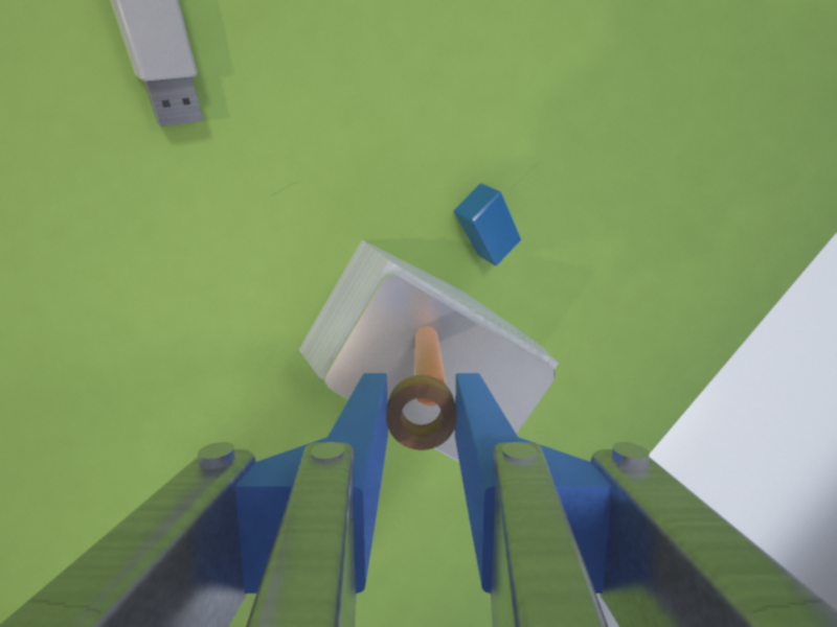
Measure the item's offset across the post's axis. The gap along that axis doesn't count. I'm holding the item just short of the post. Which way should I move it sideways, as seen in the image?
Right.
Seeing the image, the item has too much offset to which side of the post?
The left
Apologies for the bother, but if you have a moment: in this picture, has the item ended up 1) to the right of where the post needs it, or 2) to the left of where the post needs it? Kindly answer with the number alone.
2
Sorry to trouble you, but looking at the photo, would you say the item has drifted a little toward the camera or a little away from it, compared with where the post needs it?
toward
